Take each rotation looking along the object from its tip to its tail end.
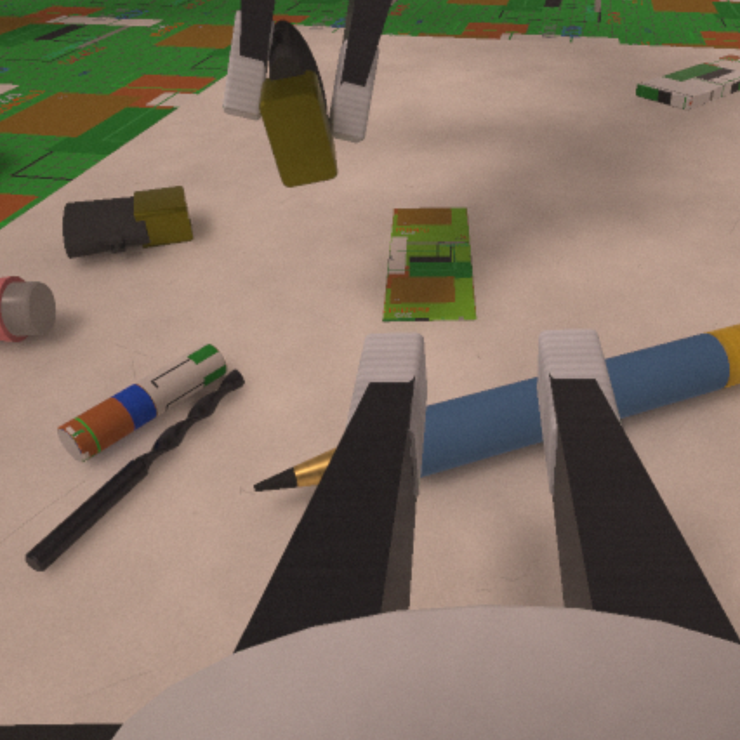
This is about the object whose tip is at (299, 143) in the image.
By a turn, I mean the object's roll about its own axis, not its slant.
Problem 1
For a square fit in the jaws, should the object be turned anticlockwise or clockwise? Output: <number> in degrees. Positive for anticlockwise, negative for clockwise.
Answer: -25
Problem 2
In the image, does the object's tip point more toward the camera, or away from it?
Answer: Toward
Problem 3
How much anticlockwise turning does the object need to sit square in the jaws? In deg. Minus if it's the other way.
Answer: -25
